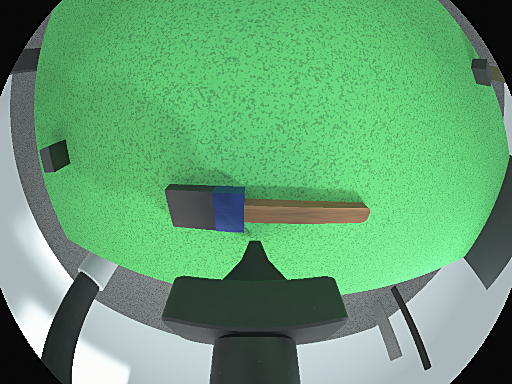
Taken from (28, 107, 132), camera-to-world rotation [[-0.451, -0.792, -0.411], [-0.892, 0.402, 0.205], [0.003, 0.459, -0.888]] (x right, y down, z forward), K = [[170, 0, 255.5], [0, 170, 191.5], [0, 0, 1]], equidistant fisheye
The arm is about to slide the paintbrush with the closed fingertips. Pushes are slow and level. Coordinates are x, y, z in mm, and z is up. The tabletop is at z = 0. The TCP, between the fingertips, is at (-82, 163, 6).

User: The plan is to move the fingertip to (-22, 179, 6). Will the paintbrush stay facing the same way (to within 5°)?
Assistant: No.

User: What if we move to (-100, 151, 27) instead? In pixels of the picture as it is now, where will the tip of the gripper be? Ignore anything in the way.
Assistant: (274, 264)
